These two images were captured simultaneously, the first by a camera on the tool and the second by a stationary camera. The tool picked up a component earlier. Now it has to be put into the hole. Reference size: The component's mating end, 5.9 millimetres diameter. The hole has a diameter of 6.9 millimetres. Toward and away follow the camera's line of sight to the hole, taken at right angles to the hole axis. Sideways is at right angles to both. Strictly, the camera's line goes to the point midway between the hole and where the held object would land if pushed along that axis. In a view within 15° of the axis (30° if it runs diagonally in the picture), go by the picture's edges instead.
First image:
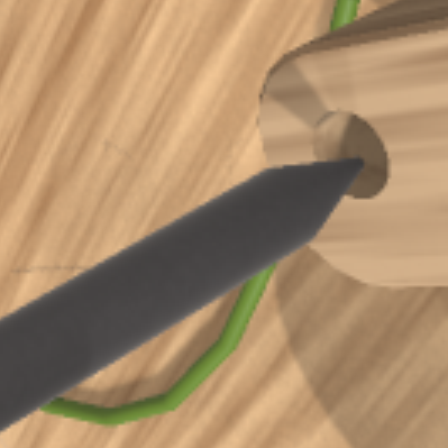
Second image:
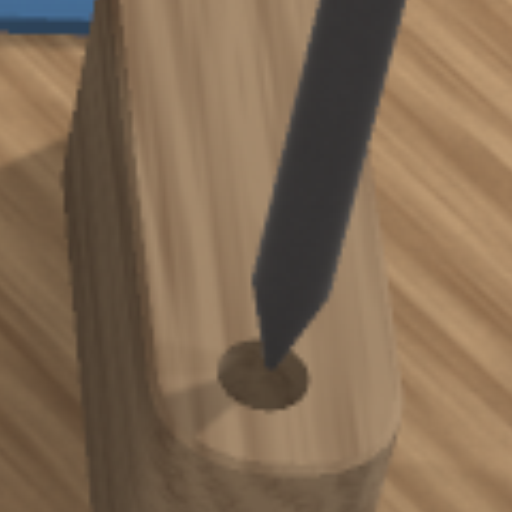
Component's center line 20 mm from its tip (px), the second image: (318, 176)
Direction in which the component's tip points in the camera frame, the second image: [-0.11, 0.65, 0.75]
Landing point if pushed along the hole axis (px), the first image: (361, 161)
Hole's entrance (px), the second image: (263, 375)
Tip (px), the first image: (359, 162)
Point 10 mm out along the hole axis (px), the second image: (285, 286)
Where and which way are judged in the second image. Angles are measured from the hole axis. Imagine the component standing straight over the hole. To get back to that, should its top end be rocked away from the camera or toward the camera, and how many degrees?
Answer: Toward the camera, 3 degrees.
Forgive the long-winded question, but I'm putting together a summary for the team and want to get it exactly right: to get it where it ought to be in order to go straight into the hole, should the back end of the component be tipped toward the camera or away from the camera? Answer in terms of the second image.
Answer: Toward
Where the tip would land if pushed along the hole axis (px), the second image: (270, 367)
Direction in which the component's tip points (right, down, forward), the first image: [0.76, -0.28, 0.58]
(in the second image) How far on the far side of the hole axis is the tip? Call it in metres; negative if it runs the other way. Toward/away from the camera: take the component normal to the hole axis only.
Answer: +0.001
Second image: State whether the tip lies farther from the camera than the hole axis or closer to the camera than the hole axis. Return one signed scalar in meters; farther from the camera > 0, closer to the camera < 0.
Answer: +0.001
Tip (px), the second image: (270, 365)
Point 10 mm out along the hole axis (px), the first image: (260, 202)
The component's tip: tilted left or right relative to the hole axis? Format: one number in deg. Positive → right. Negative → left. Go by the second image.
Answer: 0
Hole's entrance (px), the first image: (350, 154)
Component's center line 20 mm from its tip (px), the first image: (183, 266)
